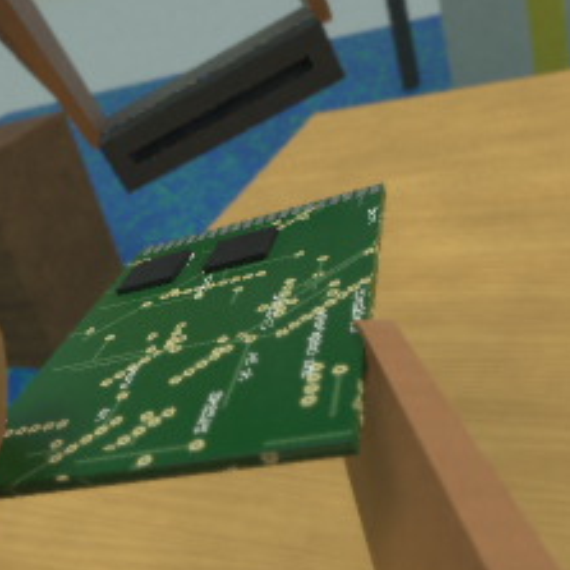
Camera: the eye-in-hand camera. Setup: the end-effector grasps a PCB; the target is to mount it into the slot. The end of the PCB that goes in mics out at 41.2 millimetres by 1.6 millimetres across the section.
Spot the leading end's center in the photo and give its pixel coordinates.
(255, 222)

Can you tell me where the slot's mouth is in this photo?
(219, 112)

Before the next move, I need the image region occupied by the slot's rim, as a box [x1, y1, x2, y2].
[128, 55, 314, 165]

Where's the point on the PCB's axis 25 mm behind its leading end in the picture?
(218, 291)

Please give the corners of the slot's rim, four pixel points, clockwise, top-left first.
(128, 154), (308, 55), (314, 68), (135, 165)

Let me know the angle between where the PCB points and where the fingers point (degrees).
16.8

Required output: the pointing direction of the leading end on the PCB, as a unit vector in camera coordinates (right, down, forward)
[0.29, -0.40, 0.87]

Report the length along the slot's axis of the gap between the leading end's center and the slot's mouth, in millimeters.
43.0

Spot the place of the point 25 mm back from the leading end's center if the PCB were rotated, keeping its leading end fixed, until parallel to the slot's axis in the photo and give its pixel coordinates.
(276, 299)

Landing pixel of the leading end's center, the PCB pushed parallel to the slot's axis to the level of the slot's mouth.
(234, 142)

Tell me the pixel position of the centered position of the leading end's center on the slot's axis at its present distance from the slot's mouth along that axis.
(235, 184)

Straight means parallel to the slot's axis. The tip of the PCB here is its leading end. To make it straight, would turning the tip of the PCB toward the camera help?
Yes

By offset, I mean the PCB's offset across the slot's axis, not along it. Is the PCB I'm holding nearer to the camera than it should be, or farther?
It's farther than it should be.

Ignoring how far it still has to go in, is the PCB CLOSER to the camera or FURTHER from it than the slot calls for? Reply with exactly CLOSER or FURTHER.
FURTHER

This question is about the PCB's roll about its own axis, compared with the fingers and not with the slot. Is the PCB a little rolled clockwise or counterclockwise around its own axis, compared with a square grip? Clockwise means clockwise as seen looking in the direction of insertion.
Counterclockwise

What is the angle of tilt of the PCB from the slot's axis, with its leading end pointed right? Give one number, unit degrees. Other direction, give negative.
16.1

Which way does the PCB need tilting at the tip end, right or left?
Left

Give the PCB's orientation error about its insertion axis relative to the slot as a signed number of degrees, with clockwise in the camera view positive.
6.7°

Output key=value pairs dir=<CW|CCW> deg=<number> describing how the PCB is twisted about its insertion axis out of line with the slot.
dir=CW deg=6.7
